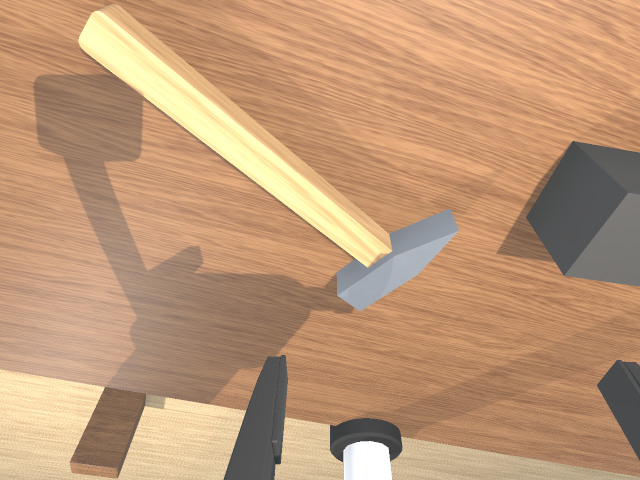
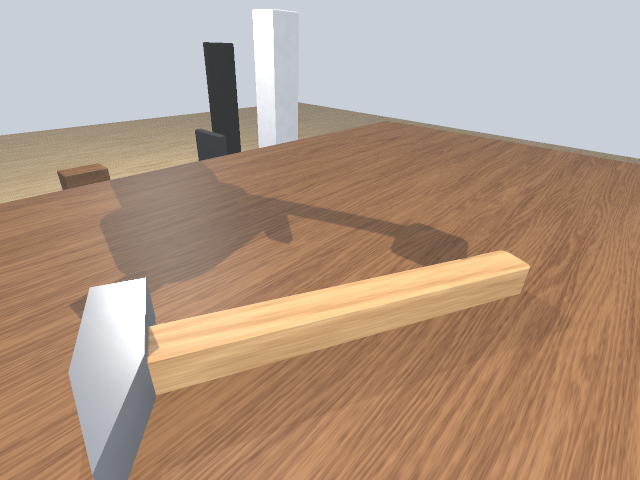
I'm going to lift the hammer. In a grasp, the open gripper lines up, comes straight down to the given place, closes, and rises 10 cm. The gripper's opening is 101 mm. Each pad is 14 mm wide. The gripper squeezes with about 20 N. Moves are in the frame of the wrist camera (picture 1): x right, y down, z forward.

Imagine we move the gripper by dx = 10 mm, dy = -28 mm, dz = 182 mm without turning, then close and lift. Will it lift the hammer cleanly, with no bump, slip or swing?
Yes.

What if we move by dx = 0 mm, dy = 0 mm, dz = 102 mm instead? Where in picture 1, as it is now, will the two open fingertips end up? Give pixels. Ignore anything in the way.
[301, 310] and [478, 313]

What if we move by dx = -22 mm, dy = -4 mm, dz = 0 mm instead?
[217, 355] and [535, 360]
